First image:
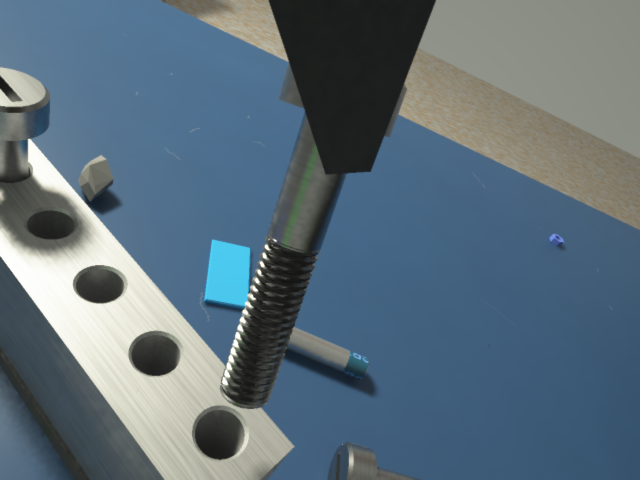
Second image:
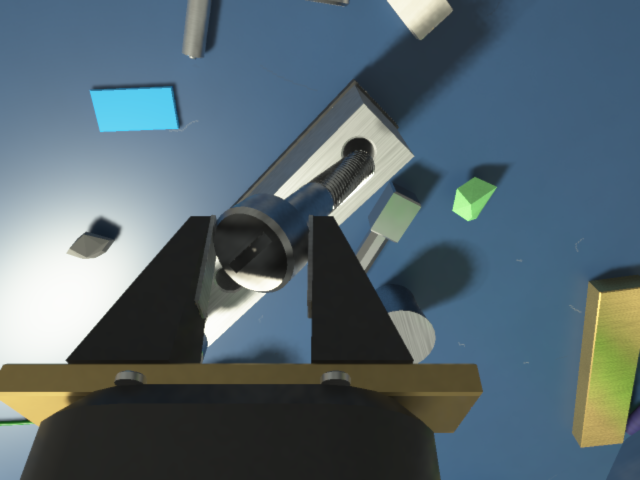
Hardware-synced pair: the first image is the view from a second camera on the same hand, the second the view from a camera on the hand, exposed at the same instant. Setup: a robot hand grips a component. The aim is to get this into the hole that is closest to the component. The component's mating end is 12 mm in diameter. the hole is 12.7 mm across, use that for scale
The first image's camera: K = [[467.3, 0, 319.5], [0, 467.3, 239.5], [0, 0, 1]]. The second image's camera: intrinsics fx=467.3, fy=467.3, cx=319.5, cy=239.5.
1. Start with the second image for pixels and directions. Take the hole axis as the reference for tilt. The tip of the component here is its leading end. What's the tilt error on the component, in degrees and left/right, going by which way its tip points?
24° right

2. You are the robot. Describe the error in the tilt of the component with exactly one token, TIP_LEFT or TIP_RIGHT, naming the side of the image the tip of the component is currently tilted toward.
TIP_RIGHT

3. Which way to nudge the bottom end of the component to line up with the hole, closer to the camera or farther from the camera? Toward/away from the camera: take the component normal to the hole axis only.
farther

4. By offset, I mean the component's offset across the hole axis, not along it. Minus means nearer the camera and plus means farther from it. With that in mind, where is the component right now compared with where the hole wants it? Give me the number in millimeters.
-0.8 mm

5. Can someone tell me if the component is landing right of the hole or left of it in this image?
It's landing left of it.

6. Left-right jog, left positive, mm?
-0.7 mm
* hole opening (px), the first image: [221, 432]
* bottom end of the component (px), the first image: [244, 393]
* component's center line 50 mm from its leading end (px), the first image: [312, 186]
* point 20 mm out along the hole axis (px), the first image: [243, 393]
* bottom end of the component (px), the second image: [360, 165]
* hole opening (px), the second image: [358, 153]
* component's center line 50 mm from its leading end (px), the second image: [296, 215]
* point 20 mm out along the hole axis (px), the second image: [363, 168]
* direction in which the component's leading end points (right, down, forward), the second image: [0.42, -0.41, 0.81]
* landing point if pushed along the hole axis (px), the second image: [356, 151]
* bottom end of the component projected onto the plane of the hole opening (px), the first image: [223, 429]

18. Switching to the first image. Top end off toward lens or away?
away

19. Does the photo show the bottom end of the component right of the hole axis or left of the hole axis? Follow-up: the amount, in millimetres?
right, 0.2 mm
